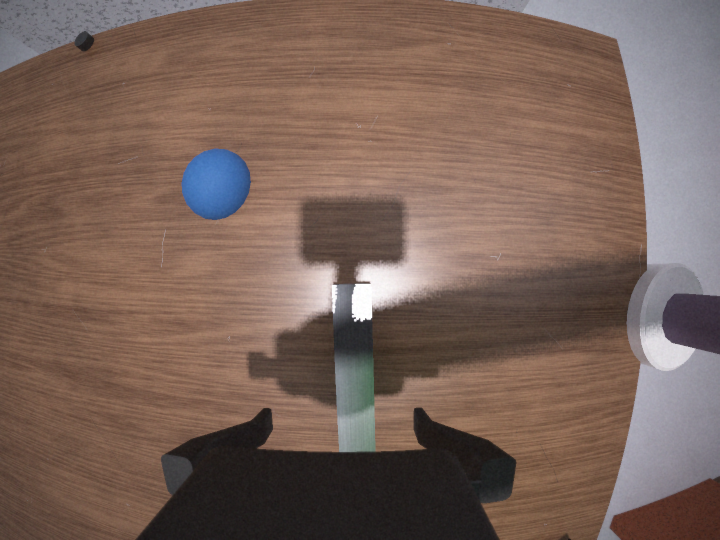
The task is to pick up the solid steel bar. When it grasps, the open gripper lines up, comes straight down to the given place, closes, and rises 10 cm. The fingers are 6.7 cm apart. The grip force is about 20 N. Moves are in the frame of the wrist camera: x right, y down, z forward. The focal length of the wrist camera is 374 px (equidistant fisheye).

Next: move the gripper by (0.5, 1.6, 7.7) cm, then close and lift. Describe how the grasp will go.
It's held firmly, and lifts cleanly.

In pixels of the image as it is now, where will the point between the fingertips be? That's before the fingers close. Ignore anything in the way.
(355, 398)

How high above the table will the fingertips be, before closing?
0.4 cm
